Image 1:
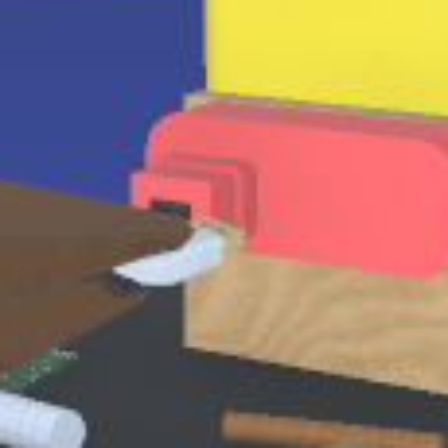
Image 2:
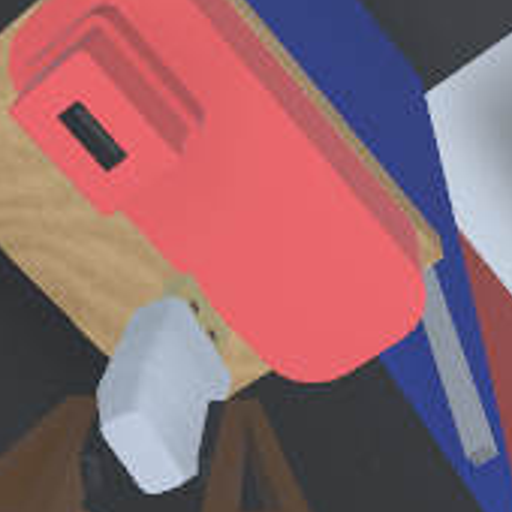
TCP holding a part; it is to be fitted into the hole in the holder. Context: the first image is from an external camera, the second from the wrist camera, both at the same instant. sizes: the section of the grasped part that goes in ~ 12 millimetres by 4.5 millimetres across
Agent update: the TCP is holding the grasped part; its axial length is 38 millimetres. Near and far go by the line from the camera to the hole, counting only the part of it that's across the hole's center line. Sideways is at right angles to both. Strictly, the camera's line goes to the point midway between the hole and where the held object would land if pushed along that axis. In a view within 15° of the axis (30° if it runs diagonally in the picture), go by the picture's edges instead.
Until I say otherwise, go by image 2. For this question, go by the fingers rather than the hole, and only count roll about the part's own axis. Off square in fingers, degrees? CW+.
-27°
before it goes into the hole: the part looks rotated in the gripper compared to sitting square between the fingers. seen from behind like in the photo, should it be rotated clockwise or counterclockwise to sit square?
clockwise
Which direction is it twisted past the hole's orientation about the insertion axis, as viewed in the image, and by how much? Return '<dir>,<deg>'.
clockwise,10
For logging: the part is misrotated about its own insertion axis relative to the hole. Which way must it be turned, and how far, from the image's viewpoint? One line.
counterclockwise 10 degrees
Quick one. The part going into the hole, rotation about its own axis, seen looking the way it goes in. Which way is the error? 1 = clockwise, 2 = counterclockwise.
1
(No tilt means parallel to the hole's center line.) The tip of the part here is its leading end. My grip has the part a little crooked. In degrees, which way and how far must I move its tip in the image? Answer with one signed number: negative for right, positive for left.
5°
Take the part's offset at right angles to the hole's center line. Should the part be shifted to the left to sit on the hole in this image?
Yes
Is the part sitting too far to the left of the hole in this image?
No
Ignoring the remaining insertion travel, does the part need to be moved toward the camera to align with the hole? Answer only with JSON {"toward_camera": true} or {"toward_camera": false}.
{"toward_camera": true}
